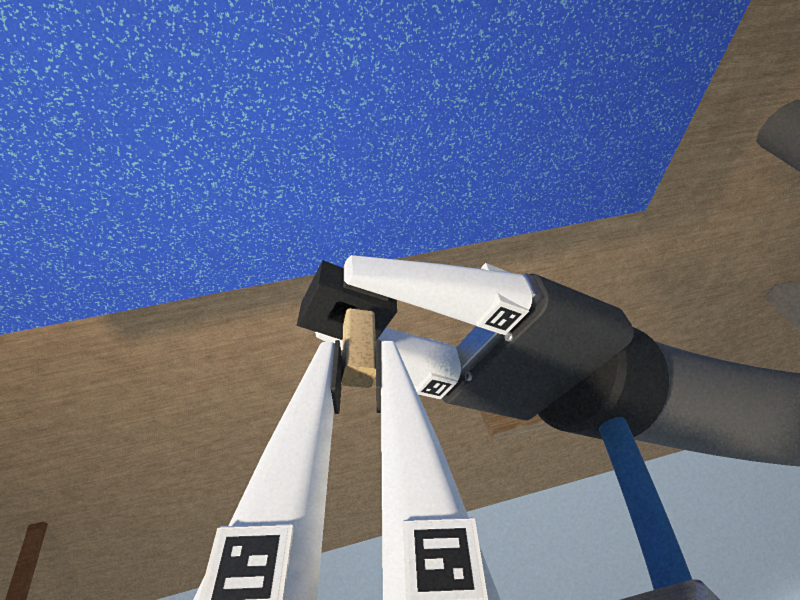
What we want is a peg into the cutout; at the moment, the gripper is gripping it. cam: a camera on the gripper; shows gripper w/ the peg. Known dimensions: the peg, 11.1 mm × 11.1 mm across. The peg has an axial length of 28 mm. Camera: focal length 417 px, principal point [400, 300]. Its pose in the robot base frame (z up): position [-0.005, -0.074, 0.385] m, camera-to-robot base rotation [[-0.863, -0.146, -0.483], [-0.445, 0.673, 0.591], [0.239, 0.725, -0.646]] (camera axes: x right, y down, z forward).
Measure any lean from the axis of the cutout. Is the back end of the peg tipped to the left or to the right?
right

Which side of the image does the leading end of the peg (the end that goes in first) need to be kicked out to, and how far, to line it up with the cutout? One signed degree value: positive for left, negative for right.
-2°

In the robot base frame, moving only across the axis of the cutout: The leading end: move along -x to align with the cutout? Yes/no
no

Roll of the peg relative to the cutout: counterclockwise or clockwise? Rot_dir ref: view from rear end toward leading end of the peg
counterclockwise

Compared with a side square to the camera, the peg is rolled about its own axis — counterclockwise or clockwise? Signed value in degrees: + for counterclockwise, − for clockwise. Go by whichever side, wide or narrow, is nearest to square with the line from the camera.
-10

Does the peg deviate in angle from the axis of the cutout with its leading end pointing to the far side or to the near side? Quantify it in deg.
0 degrees

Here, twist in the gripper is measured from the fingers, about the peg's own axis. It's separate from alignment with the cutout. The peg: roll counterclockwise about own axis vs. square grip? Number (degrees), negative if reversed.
-13

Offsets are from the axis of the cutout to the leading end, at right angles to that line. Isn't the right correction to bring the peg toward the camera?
No

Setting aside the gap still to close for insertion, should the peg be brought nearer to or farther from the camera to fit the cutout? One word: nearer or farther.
farther

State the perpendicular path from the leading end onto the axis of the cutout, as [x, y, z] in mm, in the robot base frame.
[3.2, 7.6, -0.8]

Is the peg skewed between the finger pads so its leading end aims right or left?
left

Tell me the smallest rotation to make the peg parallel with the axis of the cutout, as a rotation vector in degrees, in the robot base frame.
[-1, 2, 0]

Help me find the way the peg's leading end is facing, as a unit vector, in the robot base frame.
[-0.20, 0.02, -0.98]
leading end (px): [358, 320]
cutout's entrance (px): [345, 314]
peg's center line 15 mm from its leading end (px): [358, 348]
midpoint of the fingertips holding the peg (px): [359, 352]
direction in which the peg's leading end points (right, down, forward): [-0.07, -0.67, 0.74]
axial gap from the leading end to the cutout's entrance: 8.7 mm
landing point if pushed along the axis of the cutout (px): [359, 305]
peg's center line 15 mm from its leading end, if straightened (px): [357, 348]
